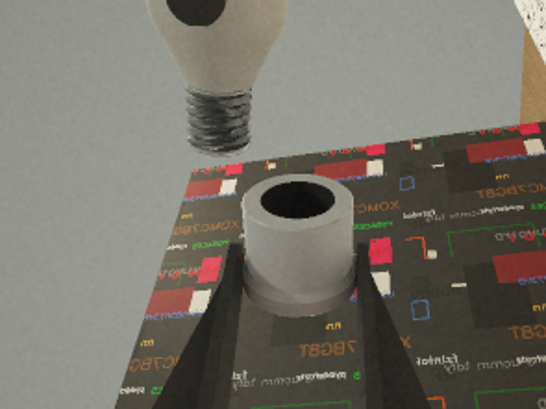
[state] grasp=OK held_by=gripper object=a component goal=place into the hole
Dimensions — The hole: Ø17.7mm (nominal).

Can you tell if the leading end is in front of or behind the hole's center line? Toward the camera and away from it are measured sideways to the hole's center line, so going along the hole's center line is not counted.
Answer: Behind
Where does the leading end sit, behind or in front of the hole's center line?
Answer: Behind
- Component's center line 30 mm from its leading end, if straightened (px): [206, 28]
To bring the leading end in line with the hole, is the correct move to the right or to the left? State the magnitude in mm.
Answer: Right, 18.4 mm
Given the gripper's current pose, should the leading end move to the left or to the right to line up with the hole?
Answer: Right
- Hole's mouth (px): [297, 199]
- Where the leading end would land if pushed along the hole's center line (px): [220, 154]
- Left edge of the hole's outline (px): [260, 201]
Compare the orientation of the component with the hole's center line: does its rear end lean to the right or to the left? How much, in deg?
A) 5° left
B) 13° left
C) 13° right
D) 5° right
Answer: D
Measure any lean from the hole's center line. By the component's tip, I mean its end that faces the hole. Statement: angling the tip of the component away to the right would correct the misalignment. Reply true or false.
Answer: true
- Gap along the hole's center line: 2.8 mm
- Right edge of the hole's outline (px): [334, 196]
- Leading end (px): [219, 144]
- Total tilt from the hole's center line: 6°
